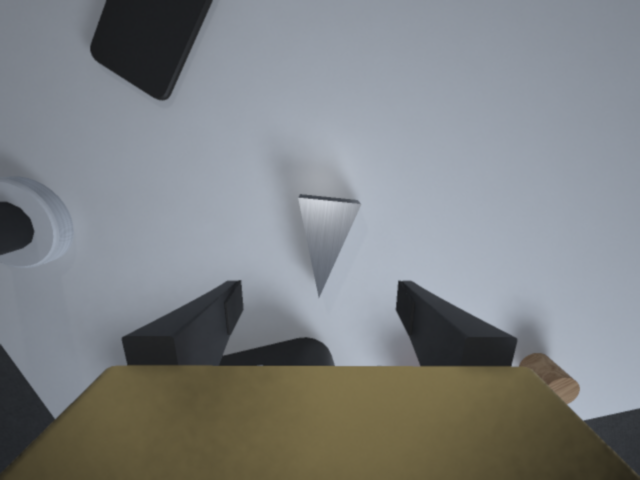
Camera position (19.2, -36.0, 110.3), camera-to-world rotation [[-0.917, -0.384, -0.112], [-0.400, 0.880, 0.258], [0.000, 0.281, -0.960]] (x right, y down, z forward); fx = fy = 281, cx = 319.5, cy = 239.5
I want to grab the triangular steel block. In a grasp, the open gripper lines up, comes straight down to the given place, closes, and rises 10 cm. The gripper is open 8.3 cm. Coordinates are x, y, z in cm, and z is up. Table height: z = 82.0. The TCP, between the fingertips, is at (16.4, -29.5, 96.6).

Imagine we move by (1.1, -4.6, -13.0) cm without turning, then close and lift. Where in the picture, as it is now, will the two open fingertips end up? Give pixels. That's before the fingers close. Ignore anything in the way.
(284, 185) and (373, 185)

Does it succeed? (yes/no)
no
